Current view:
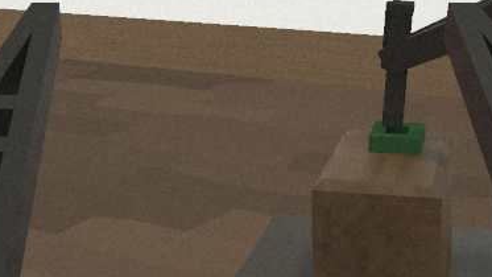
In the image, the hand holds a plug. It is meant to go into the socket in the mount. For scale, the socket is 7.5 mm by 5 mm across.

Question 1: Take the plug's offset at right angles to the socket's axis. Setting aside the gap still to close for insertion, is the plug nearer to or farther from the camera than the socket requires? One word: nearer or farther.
farther
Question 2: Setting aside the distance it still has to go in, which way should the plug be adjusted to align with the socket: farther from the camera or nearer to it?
Nearer
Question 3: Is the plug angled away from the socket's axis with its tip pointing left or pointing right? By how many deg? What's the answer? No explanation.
Left, 5°
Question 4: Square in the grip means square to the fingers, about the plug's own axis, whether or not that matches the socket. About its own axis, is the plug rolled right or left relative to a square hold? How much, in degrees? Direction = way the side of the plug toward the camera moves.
Right, 10°
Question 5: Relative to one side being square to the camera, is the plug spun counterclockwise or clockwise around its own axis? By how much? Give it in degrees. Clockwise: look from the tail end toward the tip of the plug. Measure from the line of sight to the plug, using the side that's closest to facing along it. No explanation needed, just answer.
Clockwise, 2°
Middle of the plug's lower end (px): x=392, y=124
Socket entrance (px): x=397, y=129
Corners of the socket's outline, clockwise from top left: x=387, y=124, x=410, y=126, x=407, y=134, x=384, y=133
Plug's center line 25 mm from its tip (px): x=402, y=15
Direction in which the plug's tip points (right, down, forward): [-0.07, 0.99, 0.10]
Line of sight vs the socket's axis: 76°
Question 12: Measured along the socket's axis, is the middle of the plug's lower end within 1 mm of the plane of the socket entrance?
Yes
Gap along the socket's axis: 0.4 mm
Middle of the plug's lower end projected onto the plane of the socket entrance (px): x=392, y=126
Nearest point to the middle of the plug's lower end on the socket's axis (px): x=397, y=127
